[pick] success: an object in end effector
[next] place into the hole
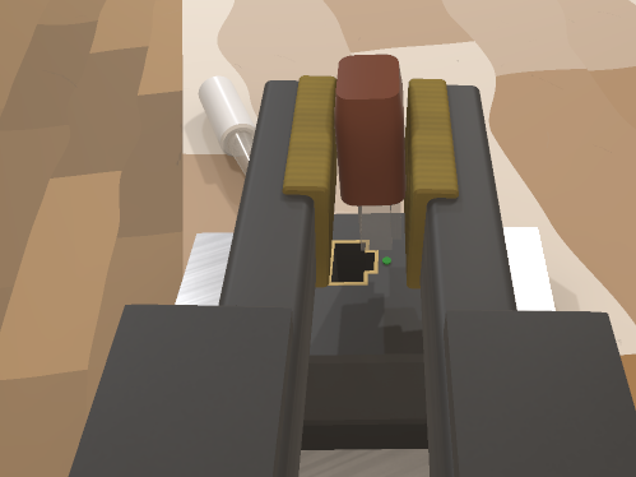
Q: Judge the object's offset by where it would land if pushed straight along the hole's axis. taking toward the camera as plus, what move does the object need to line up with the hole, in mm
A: -0.7 mm
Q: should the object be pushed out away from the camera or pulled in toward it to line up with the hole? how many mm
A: pushed out away from the camera, 0.7 mm
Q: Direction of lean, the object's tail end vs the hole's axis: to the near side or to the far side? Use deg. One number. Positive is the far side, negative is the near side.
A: +1
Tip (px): (376, 232)
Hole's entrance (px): (348, 262)
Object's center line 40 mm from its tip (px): (368, 76)
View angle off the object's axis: 48°
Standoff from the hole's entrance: 9.0 mm
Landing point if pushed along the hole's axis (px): (378, 261)
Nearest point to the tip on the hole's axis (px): (346, 232)
